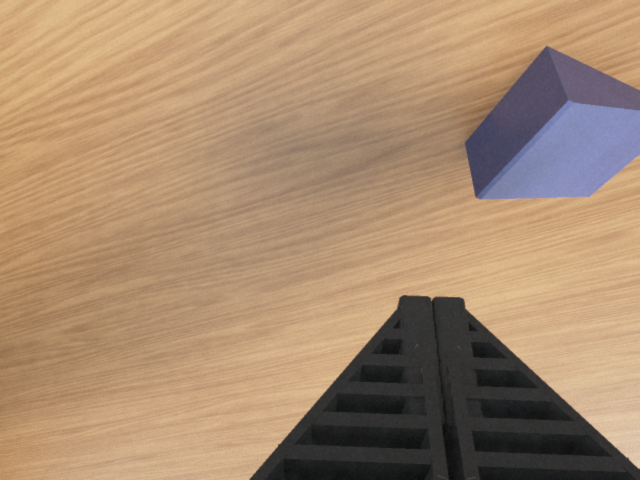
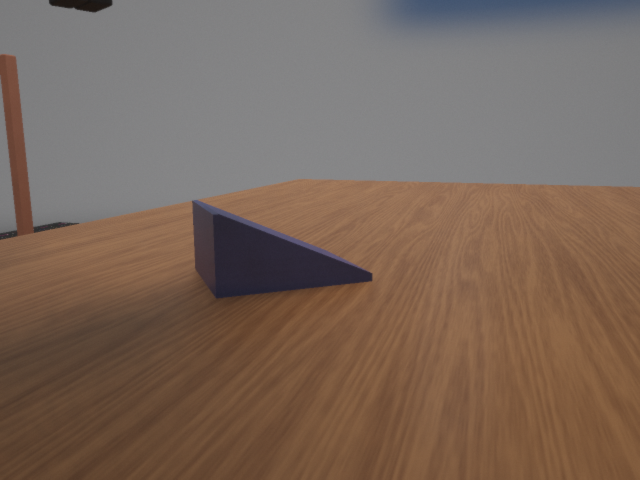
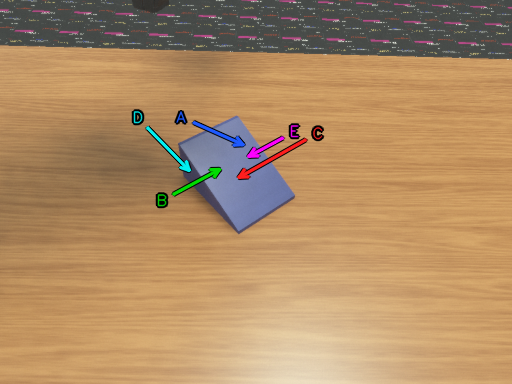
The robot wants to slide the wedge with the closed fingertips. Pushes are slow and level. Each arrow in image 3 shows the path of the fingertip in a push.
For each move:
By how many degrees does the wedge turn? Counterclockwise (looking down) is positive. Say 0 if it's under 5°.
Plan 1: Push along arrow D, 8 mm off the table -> 33
